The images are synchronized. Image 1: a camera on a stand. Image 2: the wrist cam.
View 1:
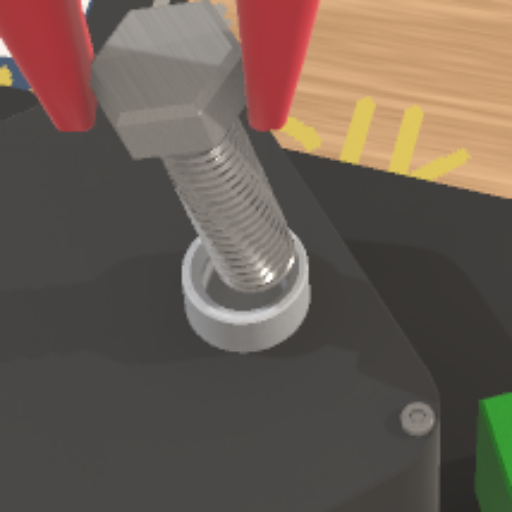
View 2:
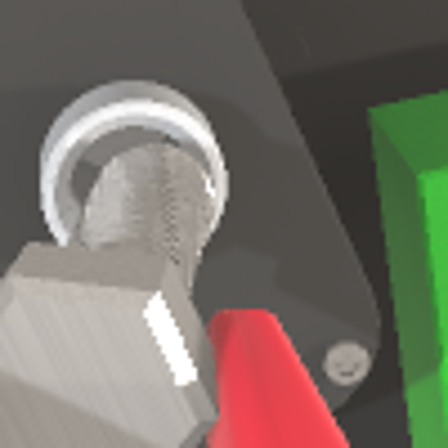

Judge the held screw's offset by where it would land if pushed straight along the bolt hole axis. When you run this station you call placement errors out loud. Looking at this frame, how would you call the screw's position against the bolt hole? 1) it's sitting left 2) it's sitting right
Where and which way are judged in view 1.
2

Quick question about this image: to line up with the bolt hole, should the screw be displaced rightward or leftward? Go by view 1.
It should be displaced leftward.

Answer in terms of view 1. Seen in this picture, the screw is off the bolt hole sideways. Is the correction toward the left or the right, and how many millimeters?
Toward the left, 1.9 mm

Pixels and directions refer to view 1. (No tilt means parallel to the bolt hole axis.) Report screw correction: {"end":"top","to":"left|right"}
{"end":"top","to":"right"}

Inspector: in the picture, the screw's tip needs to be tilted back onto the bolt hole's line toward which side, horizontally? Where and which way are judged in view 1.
Left
